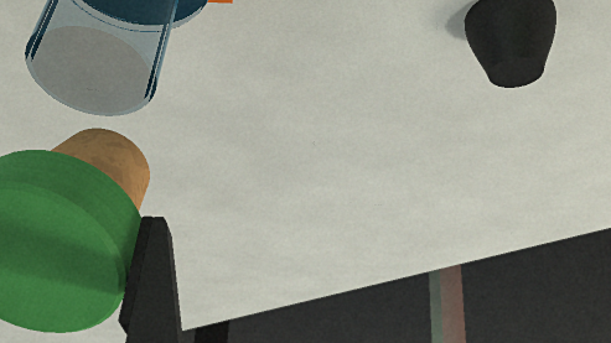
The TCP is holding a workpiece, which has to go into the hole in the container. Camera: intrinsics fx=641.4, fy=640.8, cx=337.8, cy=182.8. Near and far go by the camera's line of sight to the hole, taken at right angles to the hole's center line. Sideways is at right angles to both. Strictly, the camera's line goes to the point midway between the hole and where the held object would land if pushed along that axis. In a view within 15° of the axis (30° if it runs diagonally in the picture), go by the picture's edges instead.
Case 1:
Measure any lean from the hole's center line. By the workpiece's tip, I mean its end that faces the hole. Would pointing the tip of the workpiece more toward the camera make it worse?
No

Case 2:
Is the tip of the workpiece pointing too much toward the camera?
No

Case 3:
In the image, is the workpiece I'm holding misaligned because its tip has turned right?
Yes

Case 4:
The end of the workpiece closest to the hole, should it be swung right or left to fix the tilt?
It should be swung left.

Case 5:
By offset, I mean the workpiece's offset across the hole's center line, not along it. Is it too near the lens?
No

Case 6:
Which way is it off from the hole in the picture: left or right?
Right

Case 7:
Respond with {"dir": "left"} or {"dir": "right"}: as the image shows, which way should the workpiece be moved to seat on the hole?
{"dir": "left"}
